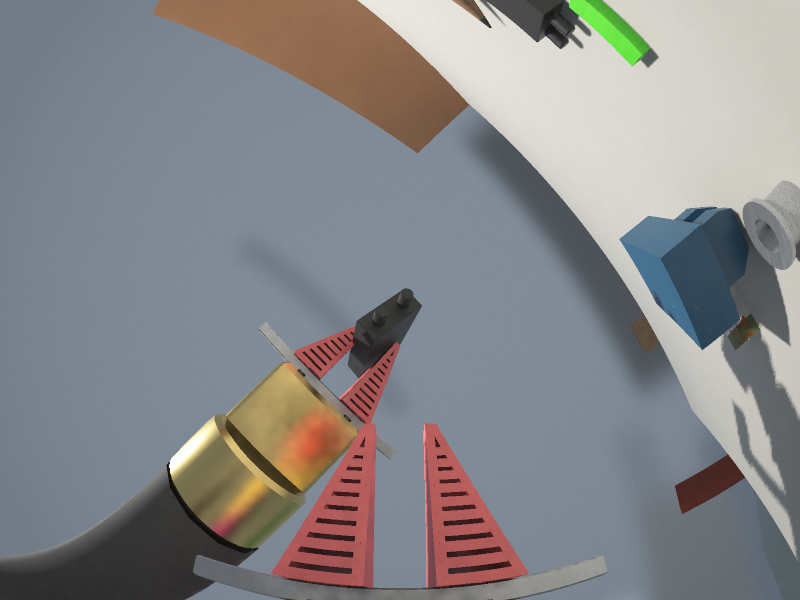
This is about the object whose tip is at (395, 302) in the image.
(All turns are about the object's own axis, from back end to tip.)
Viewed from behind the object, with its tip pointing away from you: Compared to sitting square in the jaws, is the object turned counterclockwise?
Yes
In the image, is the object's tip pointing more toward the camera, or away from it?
Toward
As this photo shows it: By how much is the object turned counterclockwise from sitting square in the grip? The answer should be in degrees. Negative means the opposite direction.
-9
